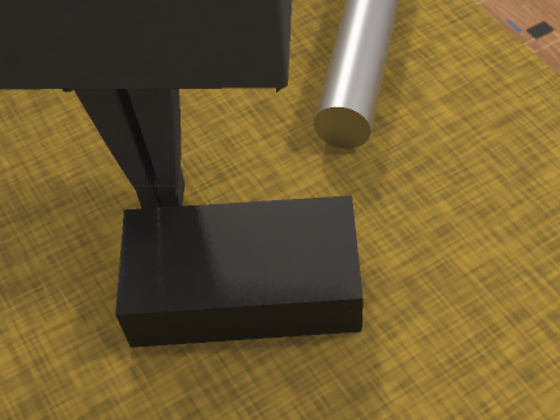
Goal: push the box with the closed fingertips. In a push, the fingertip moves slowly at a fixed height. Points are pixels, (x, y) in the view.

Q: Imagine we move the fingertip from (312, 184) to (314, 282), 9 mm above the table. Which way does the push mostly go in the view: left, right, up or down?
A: down

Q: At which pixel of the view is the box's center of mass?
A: (242, 270)

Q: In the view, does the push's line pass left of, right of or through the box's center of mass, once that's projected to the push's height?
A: Right of it

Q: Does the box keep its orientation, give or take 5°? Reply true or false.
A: false
